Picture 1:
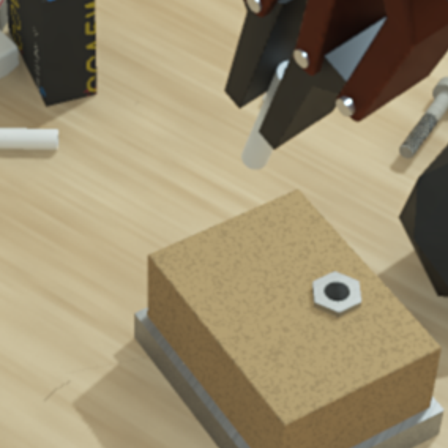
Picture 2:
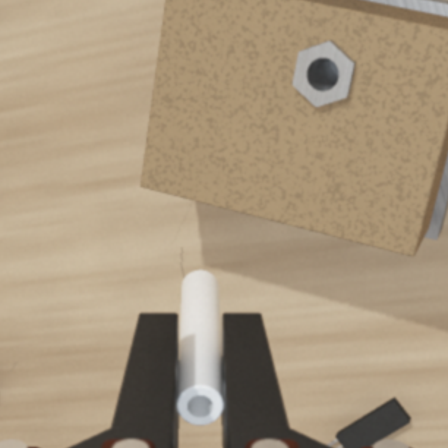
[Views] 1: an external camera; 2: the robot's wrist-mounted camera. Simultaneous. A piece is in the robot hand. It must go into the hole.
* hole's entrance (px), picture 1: (337, 291)
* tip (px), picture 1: (254, 157)
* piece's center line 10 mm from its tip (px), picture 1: (262, 140)
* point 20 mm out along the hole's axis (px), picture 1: (342, 246)
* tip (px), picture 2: (200, 287)
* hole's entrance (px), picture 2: (322, 74)
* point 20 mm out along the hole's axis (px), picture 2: (303, 86)
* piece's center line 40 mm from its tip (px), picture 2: (200, 388)
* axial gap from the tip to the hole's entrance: 72 mm
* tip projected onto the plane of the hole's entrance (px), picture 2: (291, 200)
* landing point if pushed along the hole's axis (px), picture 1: (243, 331)

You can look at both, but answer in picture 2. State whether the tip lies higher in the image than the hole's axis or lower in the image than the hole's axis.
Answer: lower

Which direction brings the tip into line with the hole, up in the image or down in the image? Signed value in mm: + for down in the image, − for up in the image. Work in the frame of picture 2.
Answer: -32

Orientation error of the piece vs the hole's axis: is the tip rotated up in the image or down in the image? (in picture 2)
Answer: up

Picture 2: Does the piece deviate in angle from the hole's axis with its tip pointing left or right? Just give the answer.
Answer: left

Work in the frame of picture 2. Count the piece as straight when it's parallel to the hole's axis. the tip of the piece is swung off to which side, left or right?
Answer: left

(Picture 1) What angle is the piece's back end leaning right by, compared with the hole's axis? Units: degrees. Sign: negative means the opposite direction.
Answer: +10
